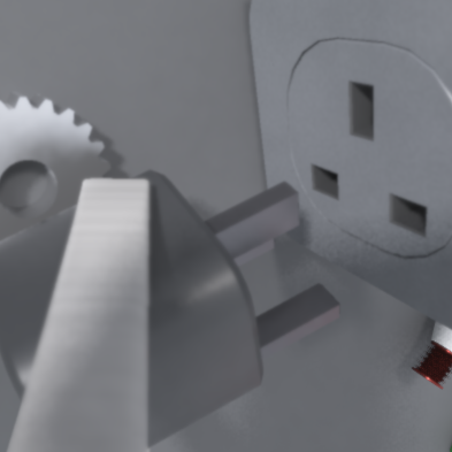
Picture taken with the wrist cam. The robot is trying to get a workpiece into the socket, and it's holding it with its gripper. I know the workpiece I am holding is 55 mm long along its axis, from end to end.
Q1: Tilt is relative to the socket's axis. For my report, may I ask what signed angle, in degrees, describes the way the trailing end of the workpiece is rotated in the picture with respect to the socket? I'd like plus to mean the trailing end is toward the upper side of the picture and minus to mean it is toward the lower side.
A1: -3.7°
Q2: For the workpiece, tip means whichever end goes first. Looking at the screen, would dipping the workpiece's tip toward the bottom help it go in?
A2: Yes
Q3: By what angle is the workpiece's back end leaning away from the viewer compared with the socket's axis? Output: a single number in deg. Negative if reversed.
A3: 8.8
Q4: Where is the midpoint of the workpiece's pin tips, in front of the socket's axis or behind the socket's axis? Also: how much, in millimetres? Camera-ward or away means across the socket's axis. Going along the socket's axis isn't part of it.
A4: behind, 7.6 mm
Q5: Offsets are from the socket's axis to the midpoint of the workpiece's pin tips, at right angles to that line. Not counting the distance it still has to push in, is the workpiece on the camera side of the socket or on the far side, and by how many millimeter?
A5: On the far side, 7.6 mm.
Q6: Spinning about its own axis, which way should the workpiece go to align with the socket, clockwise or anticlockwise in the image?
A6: It should go anticlockwise.
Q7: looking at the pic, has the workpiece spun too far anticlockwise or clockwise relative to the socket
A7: clockwise
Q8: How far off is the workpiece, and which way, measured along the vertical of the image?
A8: 8.9 mm toward the bottom
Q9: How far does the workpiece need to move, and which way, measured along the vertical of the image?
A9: 8.9 mm toward the top
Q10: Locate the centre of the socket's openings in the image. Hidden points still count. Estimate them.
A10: (361, 150)
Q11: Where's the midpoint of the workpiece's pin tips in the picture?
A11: (295, 230)
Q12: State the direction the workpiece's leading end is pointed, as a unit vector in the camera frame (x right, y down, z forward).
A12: [0.88, -0.45, 0.15]
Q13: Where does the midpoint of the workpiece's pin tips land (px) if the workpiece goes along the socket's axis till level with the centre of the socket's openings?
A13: (356, 203)
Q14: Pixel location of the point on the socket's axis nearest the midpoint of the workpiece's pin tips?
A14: (297, 177)
